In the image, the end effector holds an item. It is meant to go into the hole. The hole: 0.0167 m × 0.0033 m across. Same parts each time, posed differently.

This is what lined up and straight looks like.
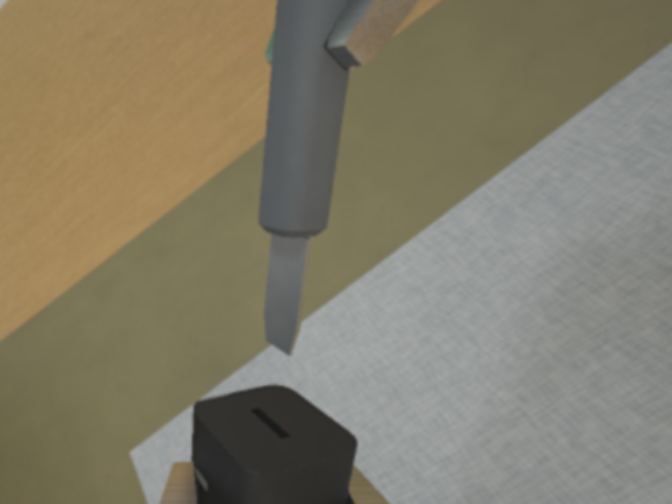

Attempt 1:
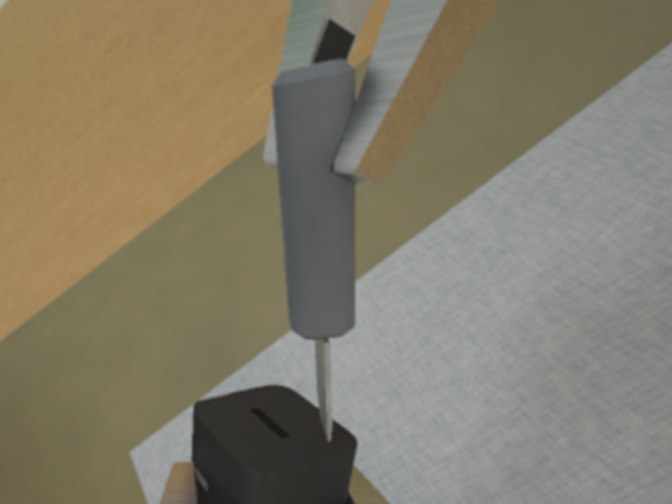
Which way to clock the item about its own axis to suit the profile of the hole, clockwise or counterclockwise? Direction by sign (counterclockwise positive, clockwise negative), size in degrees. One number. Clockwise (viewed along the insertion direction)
29
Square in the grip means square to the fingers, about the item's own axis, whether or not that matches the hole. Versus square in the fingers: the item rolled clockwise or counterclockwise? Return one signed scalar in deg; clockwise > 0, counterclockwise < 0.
29
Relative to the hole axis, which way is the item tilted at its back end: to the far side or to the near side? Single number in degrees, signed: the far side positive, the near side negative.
-8
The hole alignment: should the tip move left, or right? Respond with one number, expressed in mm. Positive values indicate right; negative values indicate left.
-15.4
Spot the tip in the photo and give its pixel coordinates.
(325, 428)
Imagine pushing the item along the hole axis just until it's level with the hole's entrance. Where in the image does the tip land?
(323, 440)

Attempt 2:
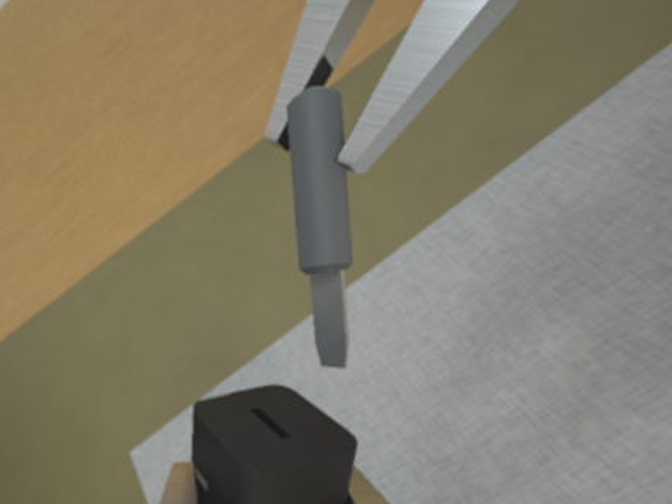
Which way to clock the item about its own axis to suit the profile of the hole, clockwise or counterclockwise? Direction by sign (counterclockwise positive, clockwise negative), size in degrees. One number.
-1
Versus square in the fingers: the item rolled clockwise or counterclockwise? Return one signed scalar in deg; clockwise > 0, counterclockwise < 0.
17
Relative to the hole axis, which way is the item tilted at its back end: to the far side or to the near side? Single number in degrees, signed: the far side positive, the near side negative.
17
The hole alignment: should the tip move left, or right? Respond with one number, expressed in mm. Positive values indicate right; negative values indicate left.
-16.7
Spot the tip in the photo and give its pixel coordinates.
(333, 367)
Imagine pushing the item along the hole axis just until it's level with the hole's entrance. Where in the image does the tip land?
(330, 386)

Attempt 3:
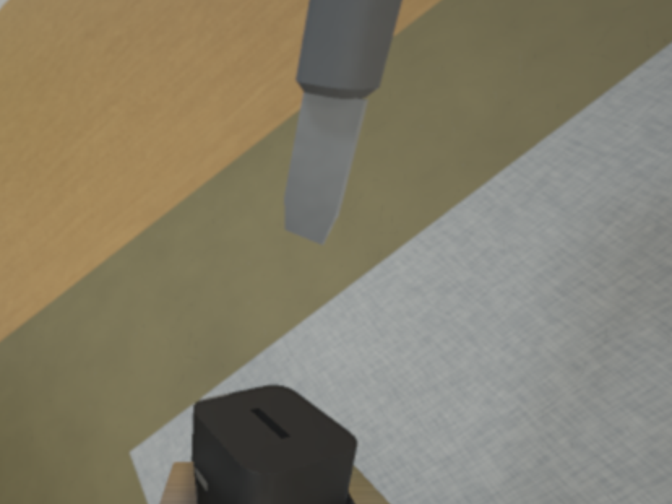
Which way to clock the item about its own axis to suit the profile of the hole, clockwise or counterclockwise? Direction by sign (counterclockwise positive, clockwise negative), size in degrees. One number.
-17
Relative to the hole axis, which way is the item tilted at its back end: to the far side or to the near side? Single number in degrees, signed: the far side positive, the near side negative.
-11
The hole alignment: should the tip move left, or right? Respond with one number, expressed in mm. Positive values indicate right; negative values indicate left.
-3.1
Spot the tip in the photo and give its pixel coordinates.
(303, 236)
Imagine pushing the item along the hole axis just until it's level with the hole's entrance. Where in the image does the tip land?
(280, 426)

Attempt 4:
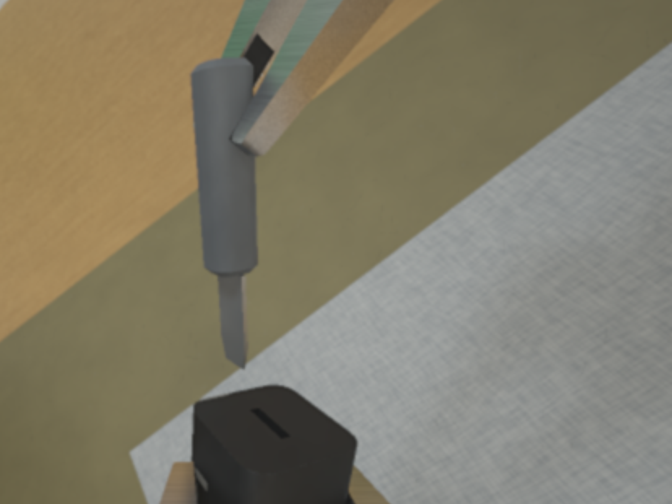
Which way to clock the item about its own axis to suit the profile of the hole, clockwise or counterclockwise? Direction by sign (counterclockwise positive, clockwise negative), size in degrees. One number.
-1
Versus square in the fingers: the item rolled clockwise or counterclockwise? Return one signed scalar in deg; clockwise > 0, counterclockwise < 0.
-2
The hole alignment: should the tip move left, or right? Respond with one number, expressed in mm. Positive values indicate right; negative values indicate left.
12.3
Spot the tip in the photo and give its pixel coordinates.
(235, 363)
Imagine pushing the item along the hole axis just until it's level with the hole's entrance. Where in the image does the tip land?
(233, 383)
